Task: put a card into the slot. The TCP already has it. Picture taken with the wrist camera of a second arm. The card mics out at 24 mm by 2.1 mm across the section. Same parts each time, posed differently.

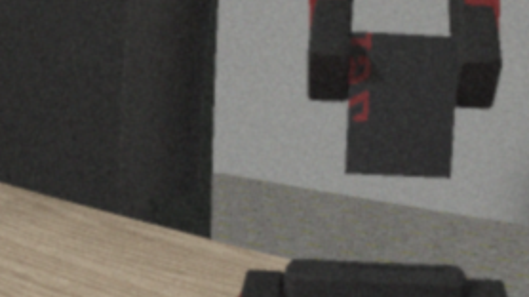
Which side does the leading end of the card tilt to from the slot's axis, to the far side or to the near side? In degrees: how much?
0.0 degrees
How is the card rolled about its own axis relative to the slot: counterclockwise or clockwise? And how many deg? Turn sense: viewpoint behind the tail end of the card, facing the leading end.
0.0 degrees
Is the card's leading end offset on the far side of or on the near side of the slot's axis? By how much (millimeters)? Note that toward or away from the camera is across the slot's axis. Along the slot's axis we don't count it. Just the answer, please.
0.0 mm
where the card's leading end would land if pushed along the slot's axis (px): [392, 267]

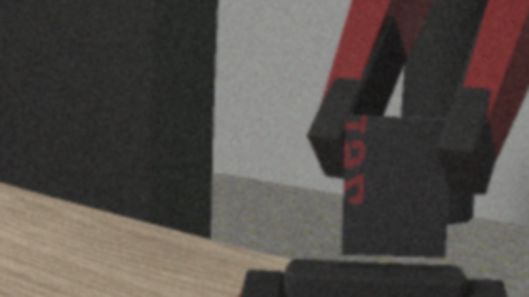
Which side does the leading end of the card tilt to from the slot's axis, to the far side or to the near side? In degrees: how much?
0.4 degrees to the near side
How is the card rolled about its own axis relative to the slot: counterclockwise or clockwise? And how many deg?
0.0 degrees
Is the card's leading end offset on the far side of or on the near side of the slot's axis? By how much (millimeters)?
0.2 mm to the far side
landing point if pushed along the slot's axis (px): [392, 267]
